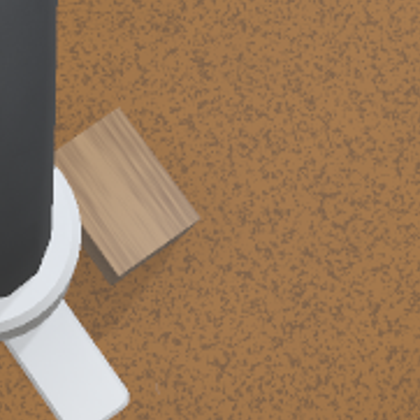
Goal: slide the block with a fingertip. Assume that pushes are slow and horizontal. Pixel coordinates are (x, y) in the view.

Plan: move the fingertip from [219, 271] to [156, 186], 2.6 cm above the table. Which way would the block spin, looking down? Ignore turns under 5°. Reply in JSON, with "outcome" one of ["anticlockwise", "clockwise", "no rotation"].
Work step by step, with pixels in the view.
In the view, it goes mostly up.
The center of mass is at [114, 200].
The push's line passes right of the center of mass.
Pushing up, right of the center of mass, turns it counterclockwise.
Answer: {"outcome": "anticlockwise"}
